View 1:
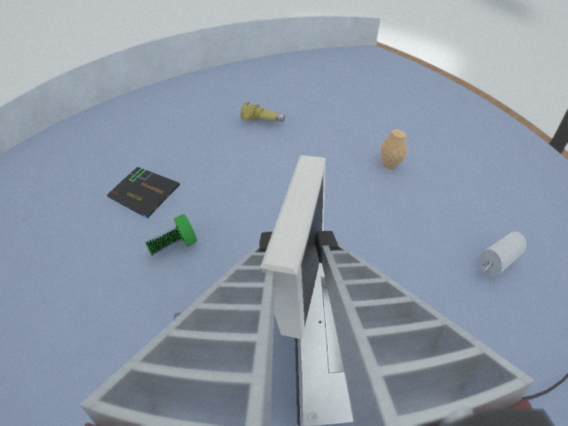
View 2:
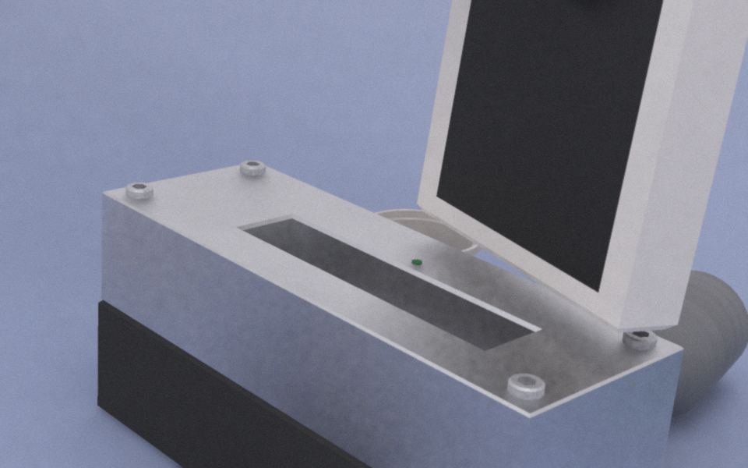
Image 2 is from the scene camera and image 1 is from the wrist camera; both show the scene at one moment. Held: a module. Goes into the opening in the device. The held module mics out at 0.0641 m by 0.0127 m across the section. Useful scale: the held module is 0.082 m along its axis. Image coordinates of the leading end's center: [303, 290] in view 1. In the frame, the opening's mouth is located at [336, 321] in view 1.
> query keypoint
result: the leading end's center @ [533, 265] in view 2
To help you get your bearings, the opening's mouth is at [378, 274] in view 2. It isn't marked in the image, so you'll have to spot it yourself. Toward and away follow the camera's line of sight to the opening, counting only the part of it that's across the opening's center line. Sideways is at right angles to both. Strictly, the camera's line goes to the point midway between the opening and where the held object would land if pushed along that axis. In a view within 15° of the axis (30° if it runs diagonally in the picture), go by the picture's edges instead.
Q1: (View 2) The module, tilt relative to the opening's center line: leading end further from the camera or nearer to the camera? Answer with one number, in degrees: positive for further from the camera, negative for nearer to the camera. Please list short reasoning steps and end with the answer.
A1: Leading end at [533, 265]
30 mm back along its center line: [565, 106]
If it were straight, that would be at [554, 107]
The difference has a component of 3.0 px further from the camera
At about 1.46 px/mm, that's 3.0 / 1.46 = 2.1 mm
Its top leans asin(2.1 / 30) = 4° that way, so its leading end points nearer to the camera
Answer: -4
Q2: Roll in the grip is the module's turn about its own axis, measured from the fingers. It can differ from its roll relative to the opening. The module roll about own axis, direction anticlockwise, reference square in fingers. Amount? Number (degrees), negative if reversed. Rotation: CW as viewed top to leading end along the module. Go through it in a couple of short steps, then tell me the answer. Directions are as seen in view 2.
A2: Across its leading end, its midline runs from [511, 266] to [554, 264]
Square in the fingers, that would run from [515, 268] to [549, 262]
So it's rolled about 15° clockwise
Answer: -15
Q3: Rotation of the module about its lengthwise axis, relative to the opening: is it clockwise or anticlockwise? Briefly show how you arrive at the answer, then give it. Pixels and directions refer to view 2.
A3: Across its leading end, its midline runs from [511, 266] to [554, 264]
Matched to the opening, that would run from [515, 268] to [549, 262]
So it's rolled about 15° clockwise
Answer: clockwise
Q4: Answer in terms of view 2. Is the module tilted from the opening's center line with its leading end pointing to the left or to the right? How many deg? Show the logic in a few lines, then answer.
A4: Leading end at [533, 265]
30 mm back along its center line: [565, 106]
If it were straight, that would be at [554, 107]
The difference has a component of 11.6 px to the right
At about 5.72 px/mm, that's 11.6 / 5.72 = 2.0 mm
Its top leans asin(2.0 / 30) = 4° that way, so its leading end points to the left
Answer: left, 4°
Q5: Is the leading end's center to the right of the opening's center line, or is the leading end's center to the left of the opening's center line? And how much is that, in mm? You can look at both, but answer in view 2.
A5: right, 28.1 mm
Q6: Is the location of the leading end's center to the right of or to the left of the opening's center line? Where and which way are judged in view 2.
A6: right
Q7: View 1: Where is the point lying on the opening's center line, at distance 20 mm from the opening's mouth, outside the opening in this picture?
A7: [342, 309]
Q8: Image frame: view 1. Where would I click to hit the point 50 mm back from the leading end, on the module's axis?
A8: [301, 246]
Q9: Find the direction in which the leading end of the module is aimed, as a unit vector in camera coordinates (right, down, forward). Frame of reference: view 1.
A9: [0.08, 0.67, 0.74]
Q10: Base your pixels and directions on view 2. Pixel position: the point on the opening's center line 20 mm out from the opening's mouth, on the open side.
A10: [387, 171]
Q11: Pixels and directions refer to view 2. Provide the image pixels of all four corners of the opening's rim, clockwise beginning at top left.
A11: [240, 227], [292, 215], [536, 328], [484, 348]
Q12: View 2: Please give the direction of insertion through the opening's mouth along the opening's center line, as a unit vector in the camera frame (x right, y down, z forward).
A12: [-0.08, 0.93, 0.35]
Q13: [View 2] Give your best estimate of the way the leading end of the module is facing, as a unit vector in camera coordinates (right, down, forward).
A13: [-0.16, 0.94, 0.29]
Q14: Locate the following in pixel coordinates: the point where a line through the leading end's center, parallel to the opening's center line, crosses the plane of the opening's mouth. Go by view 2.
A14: [530, 287]
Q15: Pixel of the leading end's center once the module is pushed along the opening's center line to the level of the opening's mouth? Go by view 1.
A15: [303, 293]
